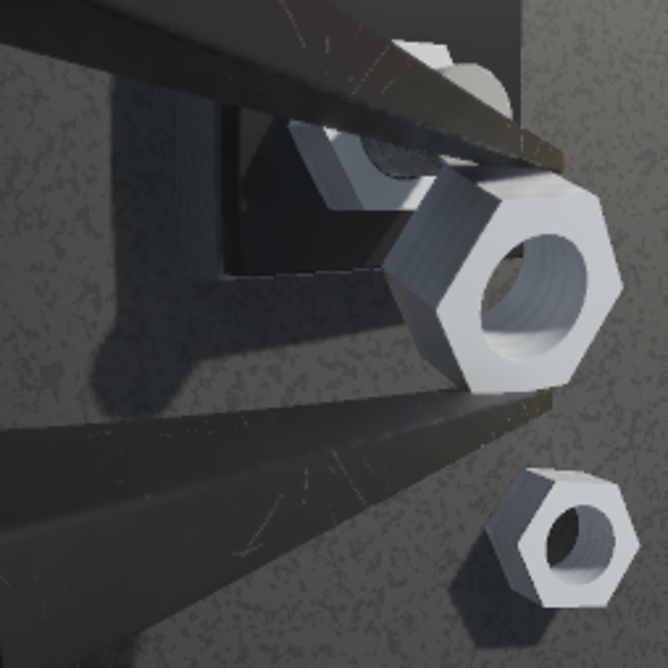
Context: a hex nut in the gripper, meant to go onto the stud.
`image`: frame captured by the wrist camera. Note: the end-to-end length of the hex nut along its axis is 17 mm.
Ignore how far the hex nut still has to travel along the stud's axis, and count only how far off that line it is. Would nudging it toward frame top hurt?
No
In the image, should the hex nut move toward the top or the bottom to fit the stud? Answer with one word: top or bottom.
top
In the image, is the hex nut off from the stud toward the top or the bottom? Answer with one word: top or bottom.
bottom
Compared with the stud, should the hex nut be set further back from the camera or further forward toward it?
Further back
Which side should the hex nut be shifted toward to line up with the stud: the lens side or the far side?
the far side
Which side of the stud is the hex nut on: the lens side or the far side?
the lens side
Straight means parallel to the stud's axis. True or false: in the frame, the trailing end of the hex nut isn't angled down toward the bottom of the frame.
False
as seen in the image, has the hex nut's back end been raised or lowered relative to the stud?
it's been lowered.
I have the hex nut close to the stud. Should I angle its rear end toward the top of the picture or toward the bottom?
Top
